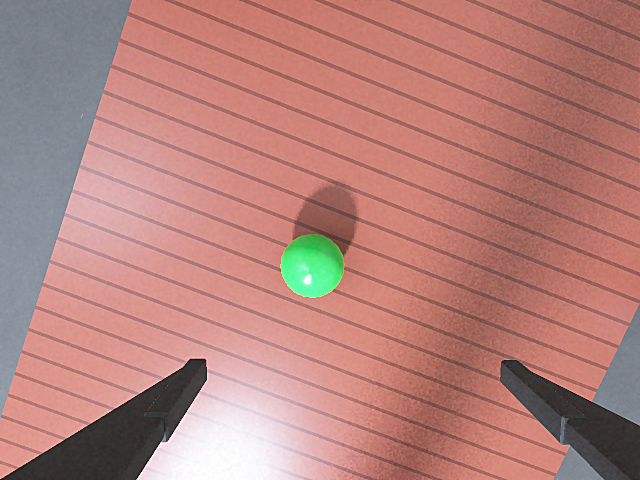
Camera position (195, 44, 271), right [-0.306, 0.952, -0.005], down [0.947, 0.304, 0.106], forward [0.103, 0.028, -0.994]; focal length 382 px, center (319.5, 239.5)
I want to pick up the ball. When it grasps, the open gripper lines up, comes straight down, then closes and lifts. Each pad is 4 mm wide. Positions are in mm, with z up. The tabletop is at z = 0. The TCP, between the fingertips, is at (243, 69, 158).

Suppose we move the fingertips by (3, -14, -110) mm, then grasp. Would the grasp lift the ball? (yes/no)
no

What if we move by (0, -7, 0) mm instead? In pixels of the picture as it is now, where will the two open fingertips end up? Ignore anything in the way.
(184, 362) and (477, 364)

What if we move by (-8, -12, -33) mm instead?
(207, 304) and (439, 305)

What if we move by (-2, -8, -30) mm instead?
(212, 324) and (447, 325)

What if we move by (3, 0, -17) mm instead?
(219, 356) and (474, 358)

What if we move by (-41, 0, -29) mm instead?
(260, 236) and (502, 237)

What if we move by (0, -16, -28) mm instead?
(189, 324) and (426, 325)
